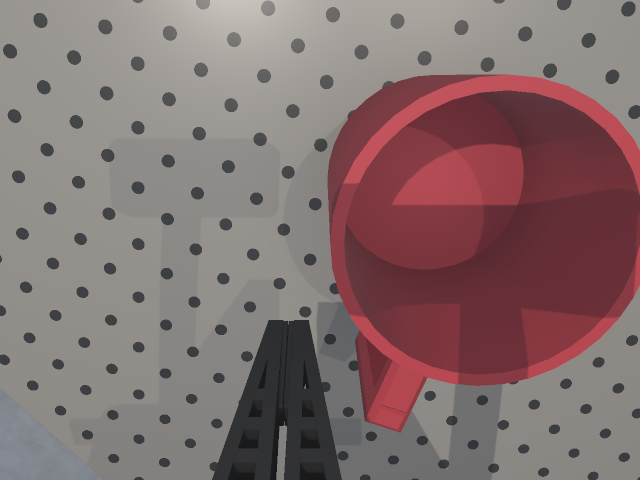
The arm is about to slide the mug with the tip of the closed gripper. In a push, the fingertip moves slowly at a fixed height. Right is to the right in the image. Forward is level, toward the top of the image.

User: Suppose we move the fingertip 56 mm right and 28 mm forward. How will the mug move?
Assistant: It slides along with almost no turn.

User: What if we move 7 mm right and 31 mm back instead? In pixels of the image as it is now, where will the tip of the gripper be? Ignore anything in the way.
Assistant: (312, 421)

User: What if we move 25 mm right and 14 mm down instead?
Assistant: (369, 310)

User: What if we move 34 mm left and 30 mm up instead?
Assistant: (142, 384)

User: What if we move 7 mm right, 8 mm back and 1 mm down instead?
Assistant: (311, 351)
